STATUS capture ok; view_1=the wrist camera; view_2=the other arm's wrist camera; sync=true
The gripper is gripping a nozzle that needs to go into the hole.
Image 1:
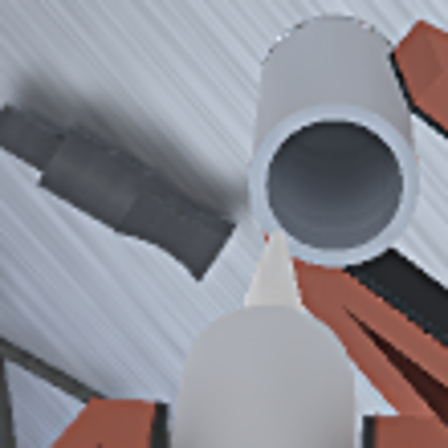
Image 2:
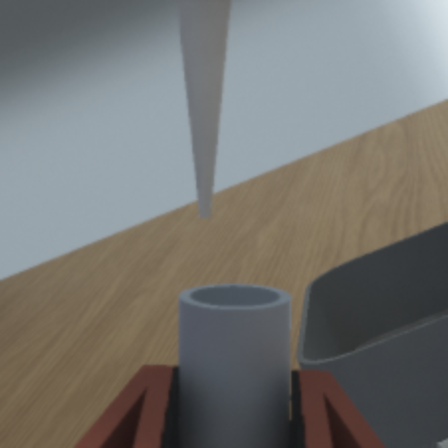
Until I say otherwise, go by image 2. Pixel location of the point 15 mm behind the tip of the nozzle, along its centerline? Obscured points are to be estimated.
(204, 99)
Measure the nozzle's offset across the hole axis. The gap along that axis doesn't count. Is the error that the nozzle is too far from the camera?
Yes
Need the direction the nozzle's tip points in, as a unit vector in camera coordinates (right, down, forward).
[0.00, 1.00, 0.09]
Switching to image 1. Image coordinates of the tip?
(277, 239)
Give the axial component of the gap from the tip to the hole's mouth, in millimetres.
9.5
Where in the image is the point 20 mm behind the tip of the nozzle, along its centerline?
(271, 337)
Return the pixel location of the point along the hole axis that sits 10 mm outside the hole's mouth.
(334, 225)
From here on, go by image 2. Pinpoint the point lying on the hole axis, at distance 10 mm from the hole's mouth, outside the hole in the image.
(235, 216)
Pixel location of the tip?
(205, 217)
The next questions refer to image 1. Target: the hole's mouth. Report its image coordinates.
(334, 185)
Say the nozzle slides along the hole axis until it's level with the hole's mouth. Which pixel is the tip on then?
(279, 200)
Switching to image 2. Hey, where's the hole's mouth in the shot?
(235, 295)
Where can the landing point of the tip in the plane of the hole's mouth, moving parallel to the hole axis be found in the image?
(204, 290)
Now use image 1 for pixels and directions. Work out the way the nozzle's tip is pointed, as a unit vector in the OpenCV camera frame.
[0.00, -0.22, 0.98]
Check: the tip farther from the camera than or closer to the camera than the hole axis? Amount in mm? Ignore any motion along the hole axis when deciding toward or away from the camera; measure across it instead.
1.4 mm farther
